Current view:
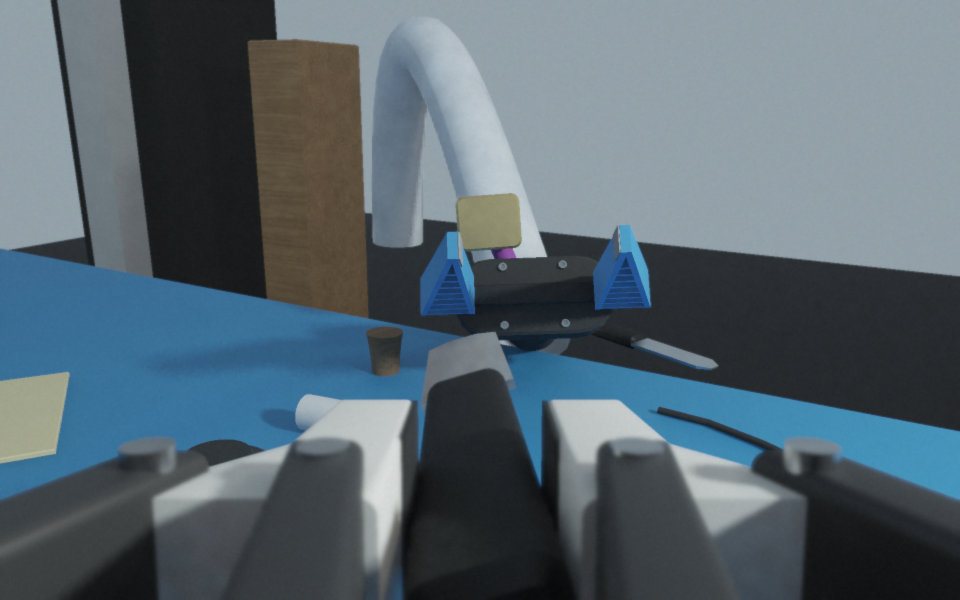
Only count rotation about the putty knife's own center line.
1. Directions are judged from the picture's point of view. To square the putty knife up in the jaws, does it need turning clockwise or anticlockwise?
Clockwise
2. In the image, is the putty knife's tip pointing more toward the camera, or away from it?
Away
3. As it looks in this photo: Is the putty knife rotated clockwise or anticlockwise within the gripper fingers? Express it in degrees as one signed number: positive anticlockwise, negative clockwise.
+15.9
